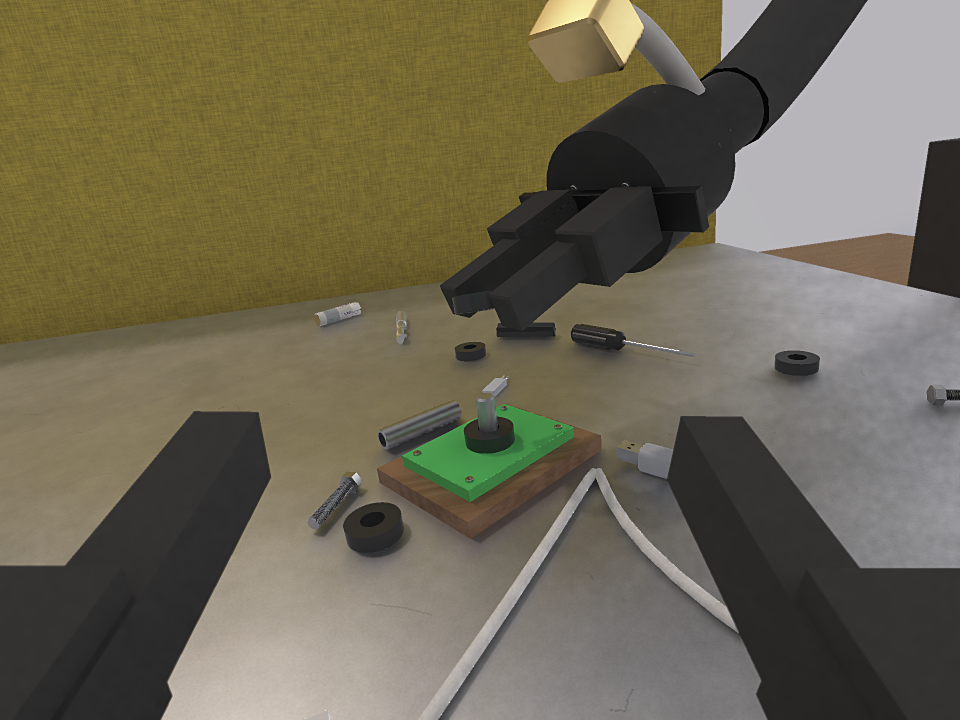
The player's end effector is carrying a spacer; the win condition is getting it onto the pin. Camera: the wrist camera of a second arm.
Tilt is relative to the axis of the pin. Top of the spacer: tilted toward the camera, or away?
Away

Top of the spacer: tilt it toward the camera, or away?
Toward

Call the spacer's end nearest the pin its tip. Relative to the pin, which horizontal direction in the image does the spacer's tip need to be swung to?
Left

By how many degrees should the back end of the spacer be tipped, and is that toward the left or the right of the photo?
2°, toward the right.

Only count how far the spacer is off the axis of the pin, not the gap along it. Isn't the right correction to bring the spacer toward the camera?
No

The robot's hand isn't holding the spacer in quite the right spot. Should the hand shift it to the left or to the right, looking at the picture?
It should shift it to the left.
